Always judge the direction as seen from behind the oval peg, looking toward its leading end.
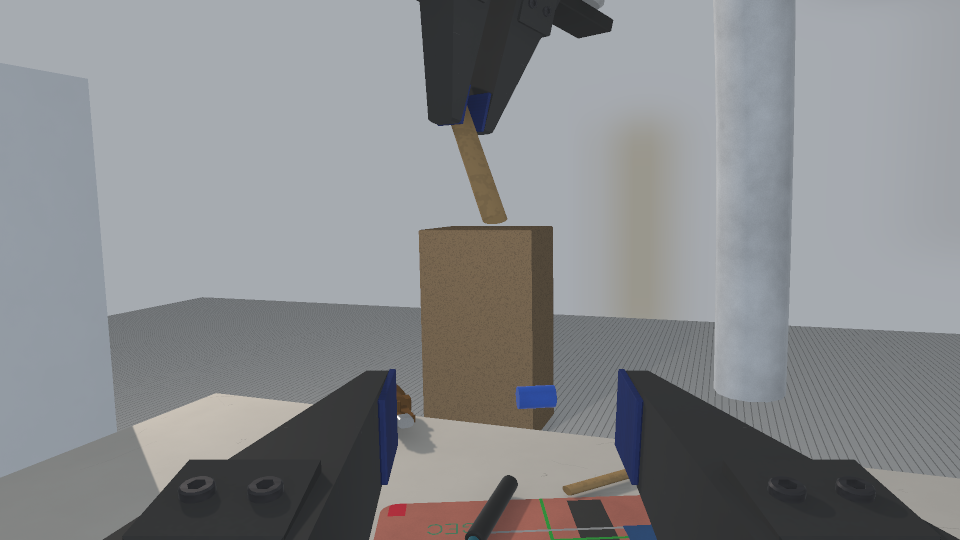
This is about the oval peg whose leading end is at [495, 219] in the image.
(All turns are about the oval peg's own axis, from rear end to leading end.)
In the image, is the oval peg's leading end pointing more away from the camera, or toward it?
toward
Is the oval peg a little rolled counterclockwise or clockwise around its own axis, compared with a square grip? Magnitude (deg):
clockwise, 21°
